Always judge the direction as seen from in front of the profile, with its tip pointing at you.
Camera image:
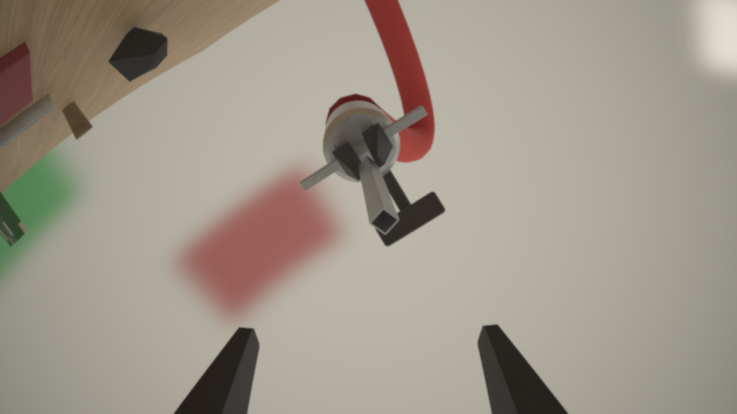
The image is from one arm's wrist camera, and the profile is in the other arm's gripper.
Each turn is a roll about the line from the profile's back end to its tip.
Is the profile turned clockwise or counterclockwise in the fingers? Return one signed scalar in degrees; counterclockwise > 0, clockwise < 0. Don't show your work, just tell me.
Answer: 19
